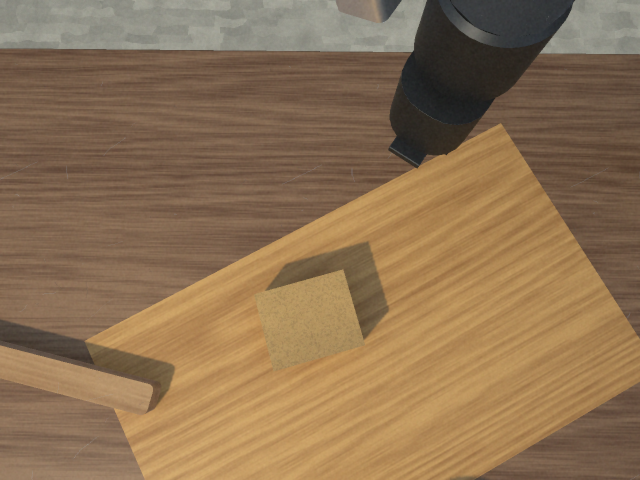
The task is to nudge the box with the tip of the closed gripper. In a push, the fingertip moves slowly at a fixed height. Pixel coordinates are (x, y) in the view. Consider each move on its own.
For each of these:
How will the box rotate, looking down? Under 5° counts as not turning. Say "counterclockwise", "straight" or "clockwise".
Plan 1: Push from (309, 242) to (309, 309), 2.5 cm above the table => straight
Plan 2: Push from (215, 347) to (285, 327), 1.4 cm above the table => straight
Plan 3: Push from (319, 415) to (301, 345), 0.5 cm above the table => clockwise
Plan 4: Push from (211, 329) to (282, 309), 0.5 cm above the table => clockwise
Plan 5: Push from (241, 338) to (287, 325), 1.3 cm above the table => straight
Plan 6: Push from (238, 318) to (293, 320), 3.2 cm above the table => straight
